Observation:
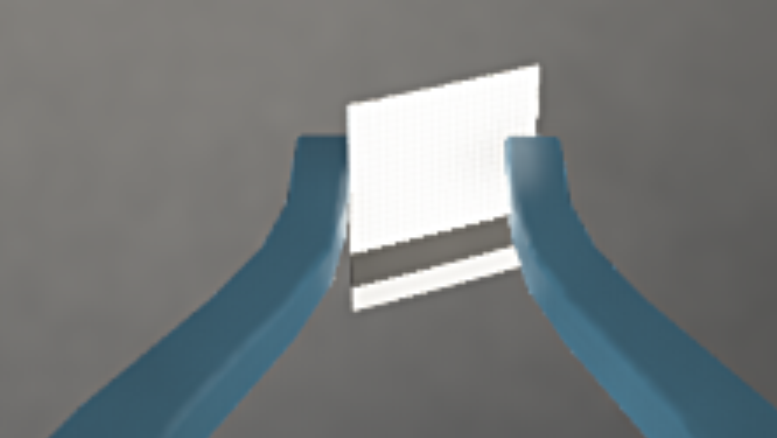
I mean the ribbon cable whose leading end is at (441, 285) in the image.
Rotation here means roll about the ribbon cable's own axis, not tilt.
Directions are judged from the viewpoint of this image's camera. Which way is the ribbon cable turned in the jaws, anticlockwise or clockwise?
anticlockwise
